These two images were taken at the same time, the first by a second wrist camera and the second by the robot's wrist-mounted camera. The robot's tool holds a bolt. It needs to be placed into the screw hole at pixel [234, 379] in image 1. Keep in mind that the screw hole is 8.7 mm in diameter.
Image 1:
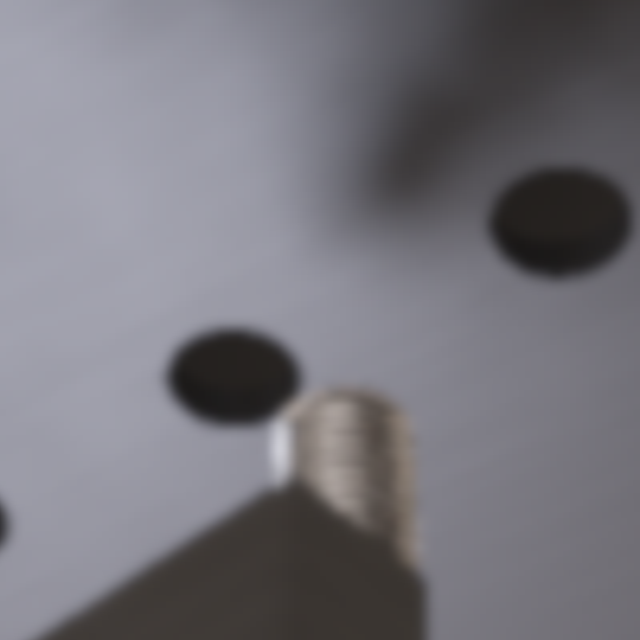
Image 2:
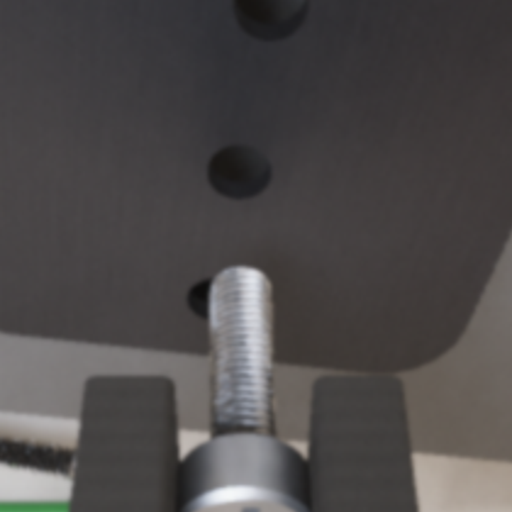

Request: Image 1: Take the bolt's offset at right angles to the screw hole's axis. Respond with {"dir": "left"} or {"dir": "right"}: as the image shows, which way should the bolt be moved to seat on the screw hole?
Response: {"dir": "left"}

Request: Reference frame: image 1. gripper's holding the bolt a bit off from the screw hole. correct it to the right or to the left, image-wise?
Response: to the left

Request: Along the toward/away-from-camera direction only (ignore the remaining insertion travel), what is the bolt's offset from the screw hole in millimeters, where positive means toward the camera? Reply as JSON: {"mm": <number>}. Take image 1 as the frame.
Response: {"mm": 6.6}

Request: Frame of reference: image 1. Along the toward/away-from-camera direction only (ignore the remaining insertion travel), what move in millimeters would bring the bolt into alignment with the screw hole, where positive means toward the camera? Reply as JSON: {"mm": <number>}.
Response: {"mm": -6.6}

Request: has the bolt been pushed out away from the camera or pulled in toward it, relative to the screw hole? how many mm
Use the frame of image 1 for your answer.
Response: pulled in toward the camera, 6.6 mm
